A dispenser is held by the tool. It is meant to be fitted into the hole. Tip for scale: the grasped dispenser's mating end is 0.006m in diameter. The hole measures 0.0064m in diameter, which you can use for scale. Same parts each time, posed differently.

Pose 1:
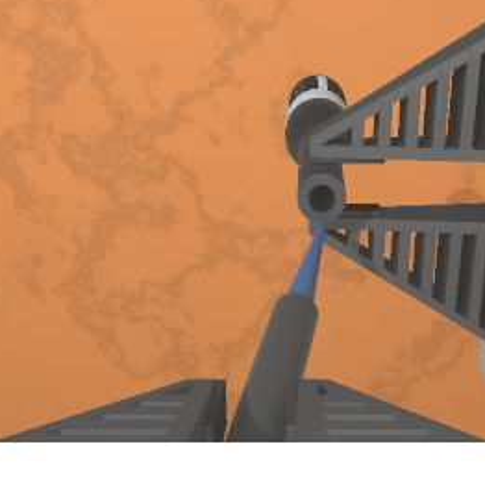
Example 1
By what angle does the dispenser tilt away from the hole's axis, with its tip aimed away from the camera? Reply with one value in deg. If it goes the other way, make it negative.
-3.8

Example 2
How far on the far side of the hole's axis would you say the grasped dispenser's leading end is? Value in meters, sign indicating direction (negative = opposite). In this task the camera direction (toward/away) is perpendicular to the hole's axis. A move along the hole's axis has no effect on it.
+0.0056

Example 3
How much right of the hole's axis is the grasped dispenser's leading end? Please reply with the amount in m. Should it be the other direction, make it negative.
+0.0002
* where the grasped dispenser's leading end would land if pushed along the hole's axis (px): [323, 222]

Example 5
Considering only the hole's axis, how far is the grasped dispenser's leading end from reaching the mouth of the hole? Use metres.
Can't tell exactly when looking along the axis: roughly 0.0000 to 0.0180 m. A look from the side would settle it.

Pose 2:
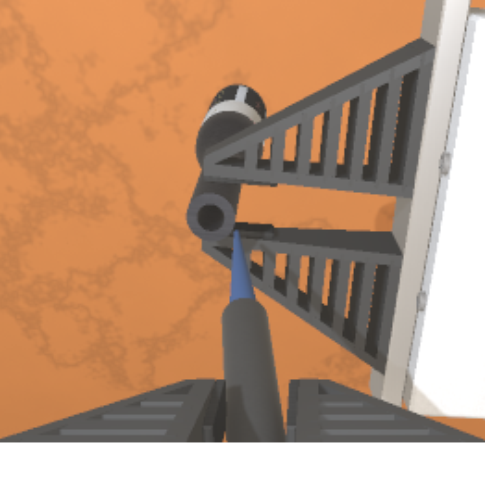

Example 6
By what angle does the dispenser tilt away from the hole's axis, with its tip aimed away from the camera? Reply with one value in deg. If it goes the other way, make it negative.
-0.7

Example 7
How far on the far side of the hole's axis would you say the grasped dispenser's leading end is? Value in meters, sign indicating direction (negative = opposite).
+0.0019

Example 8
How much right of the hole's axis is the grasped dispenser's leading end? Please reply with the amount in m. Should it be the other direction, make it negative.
+0.0066
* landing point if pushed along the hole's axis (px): [236, 232]
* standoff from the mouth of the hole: 0.0002 m

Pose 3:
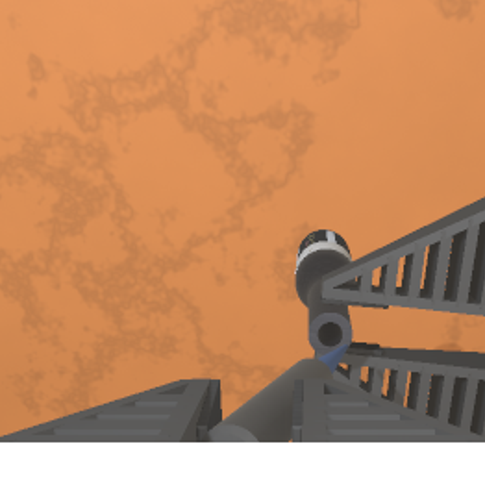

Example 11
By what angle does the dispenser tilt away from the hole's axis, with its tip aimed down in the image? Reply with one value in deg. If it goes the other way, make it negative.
+6.8

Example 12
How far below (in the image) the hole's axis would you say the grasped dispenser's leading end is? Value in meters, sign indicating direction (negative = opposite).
+0.0013

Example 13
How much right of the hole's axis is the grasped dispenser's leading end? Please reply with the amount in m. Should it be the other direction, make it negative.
+0.0037
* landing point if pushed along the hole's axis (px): [344, 339]

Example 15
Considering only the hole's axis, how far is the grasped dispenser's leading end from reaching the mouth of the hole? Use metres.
Can't tell exactly when looking along the axis: roughly 0.0040 to 0.0260 m. A look from the side would settle it.

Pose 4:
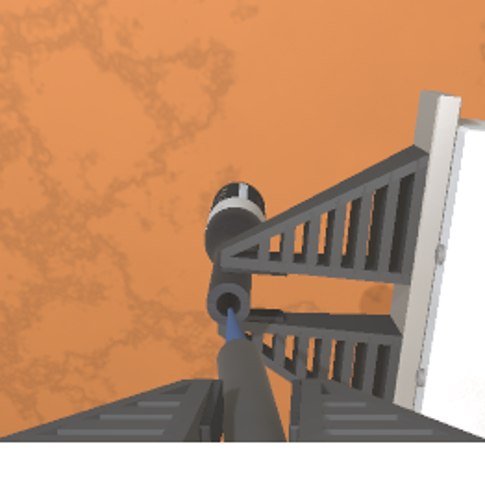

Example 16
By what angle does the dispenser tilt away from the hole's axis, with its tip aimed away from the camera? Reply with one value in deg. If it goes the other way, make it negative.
+6.2

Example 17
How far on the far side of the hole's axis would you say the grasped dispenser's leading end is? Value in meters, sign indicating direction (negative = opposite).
-0.0017

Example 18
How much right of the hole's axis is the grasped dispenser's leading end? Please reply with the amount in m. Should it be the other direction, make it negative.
+0.0006
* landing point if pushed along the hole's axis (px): [231, 298]
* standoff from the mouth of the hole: 0.0102 m

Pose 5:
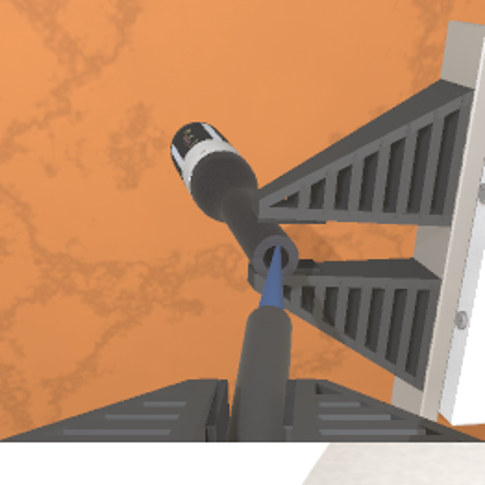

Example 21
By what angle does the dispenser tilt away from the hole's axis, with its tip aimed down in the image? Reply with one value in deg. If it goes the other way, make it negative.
-0.3

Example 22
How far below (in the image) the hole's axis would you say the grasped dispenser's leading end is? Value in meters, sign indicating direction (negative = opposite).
-0.0032

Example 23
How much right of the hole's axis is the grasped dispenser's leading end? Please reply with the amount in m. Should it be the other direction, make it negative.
+0.0002
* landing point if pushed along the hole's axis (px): [276, 245]
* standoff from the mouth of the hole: 0.0015 m

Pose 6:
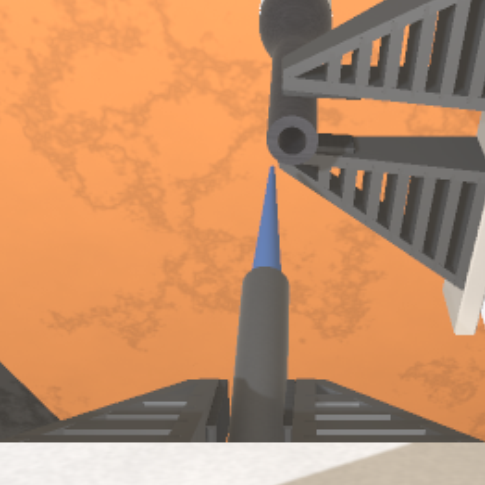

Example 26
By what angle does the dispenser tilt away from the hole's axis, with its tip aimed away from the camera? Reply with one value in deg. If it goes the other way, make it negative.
+1.2

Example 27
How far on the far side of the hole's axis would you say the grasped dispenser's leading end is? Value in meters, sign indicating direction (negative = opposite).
+0.0066

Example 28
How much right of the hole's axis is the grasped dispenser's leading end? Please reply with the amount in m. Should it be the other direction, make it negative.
-0.0042
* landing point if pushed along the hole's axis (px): [272, 167]
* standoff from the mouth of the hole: 0.0002 m
